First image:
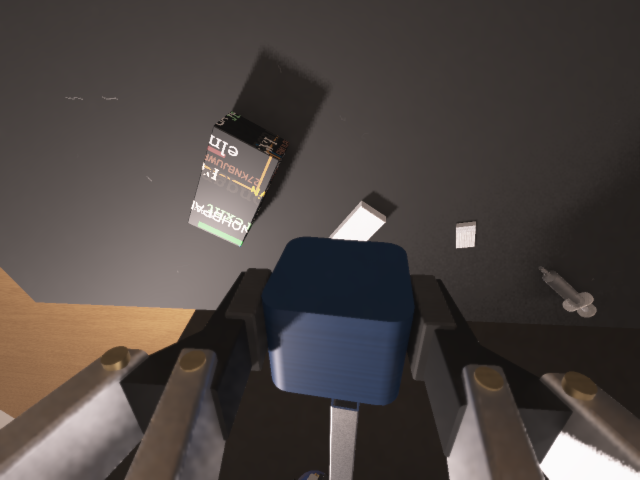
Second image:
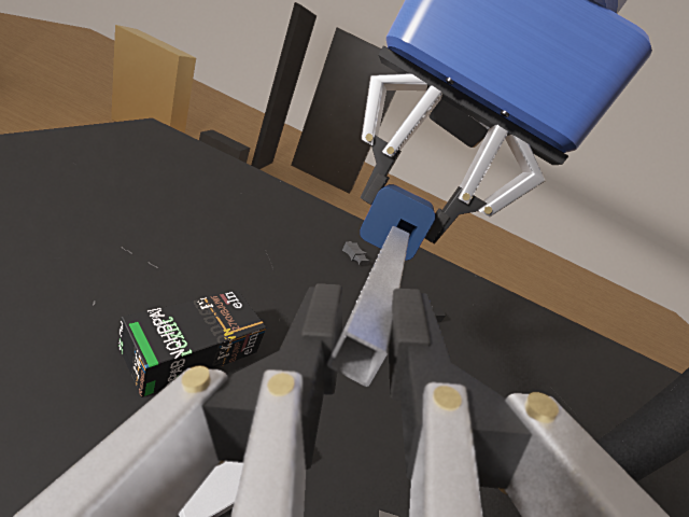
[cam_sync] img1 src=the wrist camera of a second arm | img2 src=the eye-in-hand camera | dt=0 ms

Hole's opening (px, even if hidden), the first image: (357, 348)
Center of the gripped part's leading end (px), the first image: (346, 396)
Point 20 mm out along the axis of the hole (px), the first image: (354, 387)
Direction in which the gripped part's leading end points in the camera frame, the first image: [-0.01, -0.87, -0.50]
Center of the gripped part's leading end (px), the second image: (397, 238)
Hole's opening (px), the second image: (404, 230)
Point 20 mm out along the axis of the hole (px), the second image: (402, 238)
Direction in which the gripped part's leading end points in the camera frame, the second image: [0.22, -0.28, 0.93]
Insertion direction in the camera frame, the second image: [0.22, -0.28, 0.93]
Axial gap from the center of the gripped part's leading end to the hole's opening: 25.7 mm
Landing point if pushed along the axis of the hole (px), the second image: (400, 228)
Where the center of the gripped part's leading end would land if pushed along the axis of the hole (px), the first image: (348, 347)
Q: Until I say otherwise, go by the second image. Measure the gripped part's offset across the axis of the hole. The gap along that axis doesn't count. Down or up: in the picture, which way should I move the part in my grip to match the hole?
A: down
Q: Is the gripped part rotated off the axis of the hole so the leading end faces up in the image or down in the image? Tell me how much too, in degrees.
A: 0°
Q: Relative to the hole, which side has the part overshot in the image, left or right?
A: Left
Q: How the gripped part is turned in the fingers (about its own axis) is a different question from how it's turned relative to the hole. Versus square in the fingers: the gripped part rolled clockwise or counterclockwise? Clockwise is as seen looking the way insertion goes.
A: Clockwise
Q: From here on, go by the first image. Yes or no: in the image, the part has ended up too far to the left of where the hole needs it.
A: Yes
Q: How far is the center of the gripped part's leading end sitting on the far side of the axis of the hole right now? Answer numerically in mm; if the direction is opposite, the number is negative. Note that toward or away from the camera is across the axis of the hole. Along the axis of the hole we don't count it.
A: 0.1
